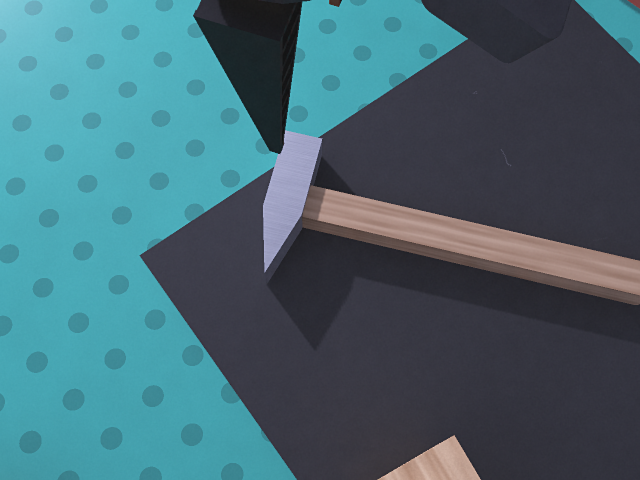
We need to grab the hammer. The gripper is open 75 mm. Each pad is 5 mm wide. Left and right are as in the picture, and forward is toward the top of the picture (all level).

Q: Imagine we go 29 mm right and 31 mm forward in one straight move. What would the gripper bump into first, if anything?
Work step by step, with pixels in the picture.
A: Path of the gripper's tip: (307, 71) to (370, 15)
Height above the table: 135 mm to 135 mm
Nothing is in the way.
Answer: Nothing
